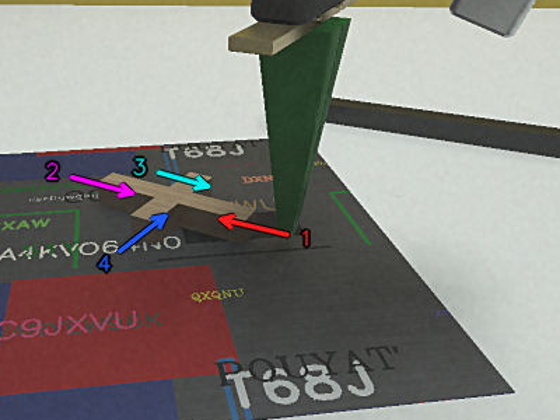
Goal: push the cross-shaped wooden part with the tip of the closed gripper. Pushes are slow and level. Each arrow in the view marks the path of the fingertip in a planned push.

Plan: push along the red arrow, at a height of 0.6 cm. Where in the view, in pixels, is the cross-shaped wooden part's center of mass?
(173, 206)

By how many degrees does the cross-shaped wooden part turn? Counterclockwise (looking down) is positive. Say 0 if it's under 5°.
0
